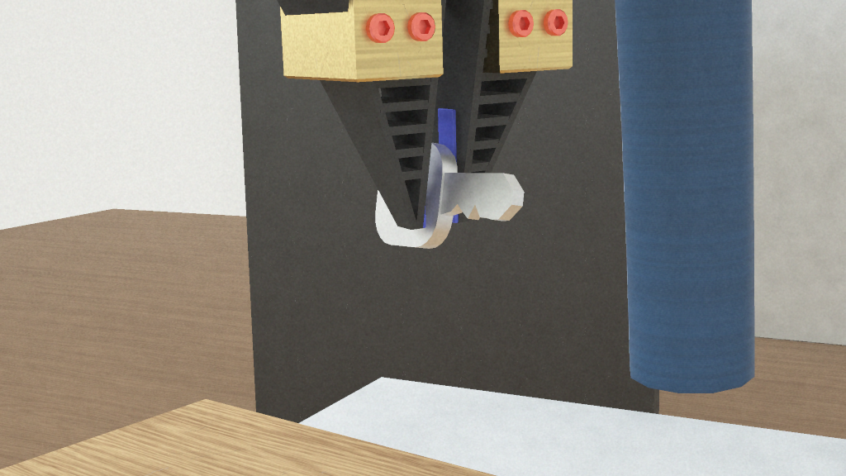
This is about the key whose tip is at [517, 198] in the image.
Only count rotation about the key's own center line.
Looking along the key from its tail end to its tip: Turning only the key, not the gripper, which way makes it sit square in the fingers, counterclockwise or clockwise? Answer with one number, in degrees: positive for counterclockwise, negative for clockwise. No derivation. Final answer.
-13
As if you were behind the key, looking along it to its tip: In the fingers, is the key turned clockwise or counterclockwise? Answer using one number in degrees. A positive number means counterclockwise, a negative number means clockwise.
13
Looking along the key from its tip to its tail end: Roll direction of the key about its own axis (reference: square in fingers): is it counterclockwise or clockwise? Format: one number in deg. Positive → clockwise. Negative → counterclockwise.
13
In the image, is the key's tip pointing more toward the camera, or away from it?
Toward
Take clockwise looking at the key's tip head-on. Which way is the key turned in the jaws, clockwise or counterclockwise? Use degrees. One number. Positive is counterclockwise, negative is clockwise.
-13
